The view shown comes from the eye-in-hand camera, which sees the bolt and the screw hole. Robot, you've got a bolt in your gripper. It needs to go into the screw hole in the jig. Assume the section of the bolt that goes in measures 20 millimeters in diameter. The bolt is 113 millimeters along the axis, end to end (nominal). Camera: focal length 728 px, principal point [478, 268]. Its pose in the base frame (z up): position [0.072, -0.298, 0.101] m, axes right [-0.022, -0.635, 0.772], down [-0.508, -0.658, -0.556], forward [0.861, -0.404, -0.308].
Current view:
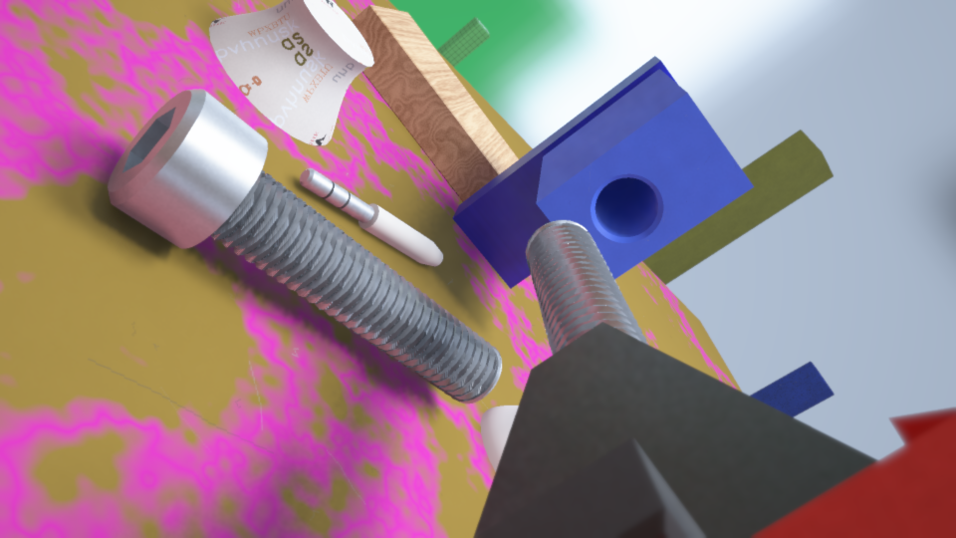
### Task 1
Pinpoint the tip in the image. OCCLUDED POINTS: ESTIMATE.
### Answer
[560, 251]
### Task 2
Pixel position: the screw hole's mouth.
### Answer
[626, 209]
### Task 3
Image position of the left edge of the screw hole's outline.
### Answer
[595, 213]
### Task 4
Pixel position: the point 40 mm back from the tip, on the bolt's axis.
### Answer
[586, 319]
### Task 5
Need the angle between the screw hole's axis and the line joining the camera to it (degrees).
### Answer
17°
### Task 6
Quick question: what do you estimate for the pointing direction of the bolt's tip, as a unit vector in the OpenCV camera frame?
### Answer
[-0.05, -0.41, 0.91]
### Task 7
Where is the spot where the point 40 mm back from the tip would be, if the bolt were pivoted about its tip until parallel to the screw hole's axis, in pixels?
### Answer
[558, 309]
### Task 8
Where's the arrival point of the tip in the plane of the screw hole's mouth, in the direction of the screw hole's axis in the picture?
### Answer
[561, 201]
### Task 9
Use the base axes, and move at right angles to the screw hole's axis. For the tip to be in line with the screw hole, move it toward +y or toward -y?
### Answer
-y
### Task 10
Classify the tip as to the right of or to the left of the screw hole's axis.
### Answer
left
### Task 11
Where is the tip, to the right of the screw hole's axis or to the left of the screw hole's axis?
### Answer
left
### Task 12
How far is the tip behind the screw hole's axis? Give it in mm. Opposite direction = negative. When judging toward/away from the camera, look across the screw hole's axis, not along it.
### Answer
-5.8
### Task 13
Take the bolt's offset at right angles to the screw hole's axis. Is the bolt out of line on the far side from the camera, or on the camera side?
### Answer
On the camera side, 5.8 mm.
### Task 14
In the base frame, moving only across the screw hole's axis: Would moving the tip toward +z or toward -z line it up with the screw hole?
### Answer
+z
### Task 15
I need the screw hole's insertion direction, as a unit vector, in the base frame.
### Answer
[0.98, -0.21, 0.00]
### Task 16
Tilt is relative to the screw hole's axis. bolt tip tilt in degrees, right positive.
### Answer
-9
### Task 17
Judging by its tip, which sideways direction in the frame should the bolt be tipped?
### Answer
Right
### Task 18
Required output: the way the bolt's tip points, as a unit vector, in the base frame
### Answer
[0.99, -0.06, -0.09]
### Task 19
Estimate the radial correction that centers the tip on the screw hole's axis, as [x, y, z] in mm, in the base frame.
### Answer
[-3.4, -15.3, 16.2]
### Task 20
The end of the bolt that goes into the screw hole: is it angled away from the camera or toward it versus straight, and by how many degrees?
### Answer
Toward the camera, 5°
